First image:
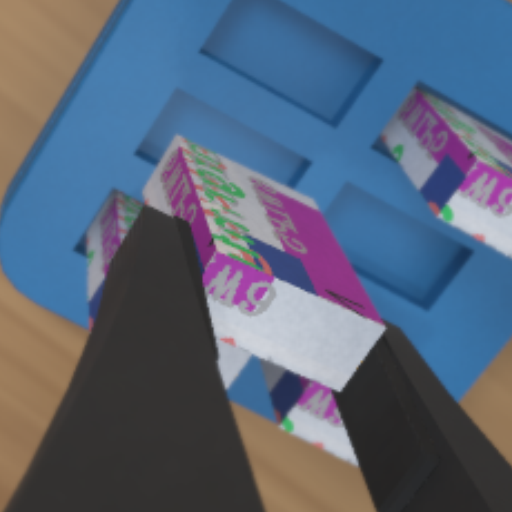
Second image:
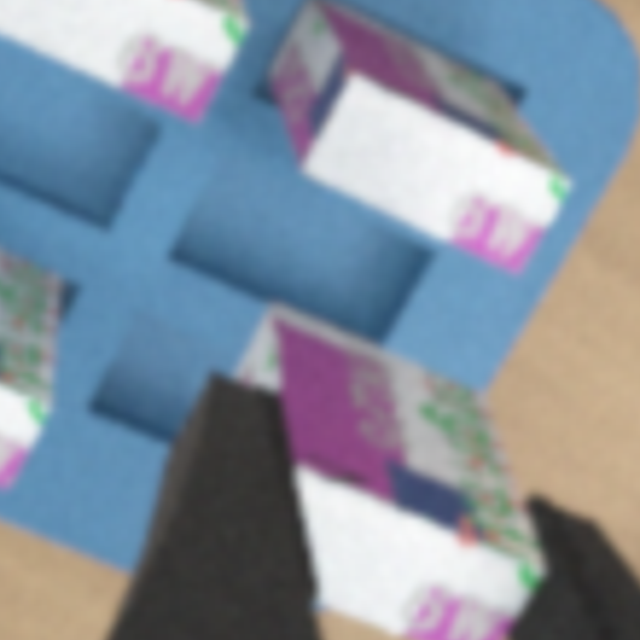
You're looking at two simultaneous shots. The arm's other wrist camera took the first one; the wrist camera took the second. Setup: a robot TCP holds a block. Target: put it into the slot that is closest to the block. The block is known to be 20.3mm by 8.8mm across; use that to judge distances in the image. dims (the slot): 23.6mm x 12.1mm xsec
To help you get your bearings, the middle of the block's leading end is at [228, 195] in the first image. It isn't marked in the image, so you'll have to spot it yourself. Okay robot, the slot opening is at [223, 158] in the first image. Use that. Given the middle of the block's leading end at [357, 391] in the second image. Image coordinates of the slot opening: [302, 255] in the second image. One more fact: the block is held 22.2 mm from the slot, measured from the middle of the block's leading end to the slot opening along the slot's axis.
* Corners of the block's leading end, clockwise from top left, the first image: [176, 134], [313, 199], [277, 253], [141, 191]
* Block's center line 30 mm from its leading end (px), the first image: [280, 324]
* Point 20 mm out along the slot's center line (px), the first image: [242, 216]
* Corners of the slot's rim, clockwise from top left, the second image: [221, 150], [437, 251], [378, 354], [165, 258]
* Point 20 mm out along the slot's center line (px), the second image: [326, 340]
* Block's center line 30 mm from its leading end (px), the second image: [389, 569]
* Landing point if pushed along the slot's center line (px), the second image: [327, 292]
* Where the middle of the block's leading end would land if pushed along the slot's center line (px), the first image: [208, 132]

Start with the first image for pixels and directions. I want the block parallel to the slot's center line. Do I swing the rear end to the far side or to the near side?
Near side

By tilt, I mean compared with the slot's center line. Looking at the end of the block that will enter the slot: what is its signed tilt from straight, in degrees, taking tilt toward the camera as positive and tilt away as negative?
3°

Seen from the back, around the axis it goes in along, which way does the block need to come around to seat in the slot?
Clockwise

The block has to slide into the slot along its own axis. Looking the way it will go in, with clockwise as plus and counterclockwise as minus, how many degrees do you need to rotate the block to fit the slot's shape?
+2°

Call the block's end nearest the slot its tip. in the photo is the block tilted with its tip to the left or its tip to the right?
left

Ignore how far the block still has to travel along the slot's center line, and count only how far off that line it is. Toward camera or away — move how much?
5 mm away from the camera.
